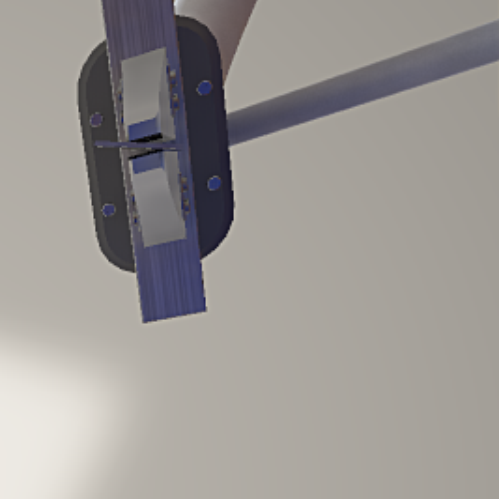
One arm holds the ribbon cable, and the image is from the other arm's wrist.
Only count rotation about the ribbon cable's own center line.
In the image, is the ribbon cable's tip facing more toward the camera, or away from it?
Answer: toward

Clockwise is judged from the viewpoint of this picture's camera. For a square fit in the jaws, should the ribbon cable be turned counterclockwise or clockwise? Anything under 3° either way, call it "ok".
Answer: counterclockwise

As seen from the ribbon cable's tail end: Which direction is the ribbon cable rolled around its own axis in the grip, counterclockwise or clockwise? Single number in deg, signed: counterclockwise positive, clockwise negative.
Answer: 18

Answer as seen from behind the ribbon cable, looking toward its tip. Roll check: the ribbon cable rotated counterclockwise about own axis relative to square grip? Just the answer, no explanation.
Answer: yes
